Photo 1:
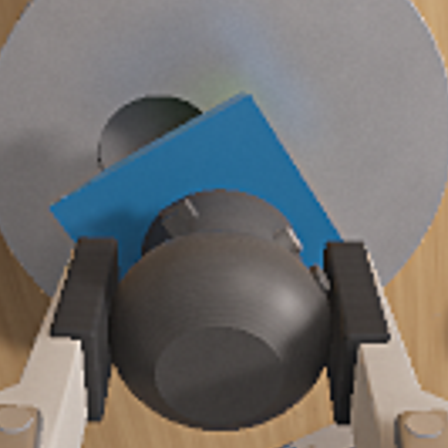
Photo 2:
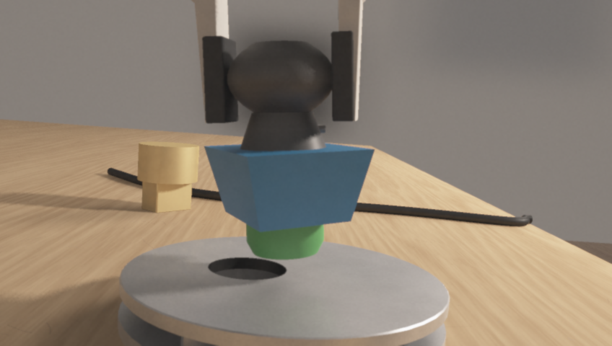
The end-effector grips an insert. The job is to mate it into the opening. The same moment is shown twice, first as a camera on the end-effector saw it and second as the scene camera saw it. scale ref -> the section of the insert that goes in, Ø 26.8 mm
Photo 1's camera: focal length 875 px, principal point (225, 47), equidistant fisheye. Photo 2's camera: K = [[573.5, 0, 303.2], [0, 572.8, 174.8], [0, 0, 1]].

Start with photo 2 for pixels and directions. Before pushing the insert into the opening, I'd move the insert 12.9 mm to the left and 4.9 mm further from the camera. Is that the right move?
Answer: No. Tilt the insert's back end 5 deg to the right, pivoting on its tip. Then make that move, and slide it straight in.
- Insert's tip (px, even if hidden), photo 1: (221, 176)
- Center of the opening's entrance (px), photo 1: (159, 153)
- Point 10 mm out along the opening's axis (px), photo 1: (160, 171)
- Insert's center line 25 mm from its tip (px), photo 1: (221, 231)
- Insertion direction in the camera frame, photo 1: [-0.09, -0.27, 0.96]
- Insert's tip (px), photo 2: (285, 250)
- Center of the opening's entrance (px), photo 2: (247, 267)
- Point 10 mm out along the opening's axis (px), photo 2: (249, 240)
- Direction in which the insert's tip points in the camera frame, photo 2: [0.02, 0.99, 0.13]
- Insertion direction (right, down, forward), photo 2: [-0.07, 0.99, 0.12]
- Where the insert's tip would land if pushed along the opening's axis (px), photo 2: (283, 273)
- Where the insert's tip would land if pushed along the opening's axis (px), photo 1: (218, 161)
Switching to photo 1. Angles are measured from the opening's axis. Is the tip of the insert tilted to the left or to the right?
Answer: The tip is tilted to the right.
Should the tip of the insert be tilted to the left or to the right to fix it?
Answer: The tip should be tilted to the left.
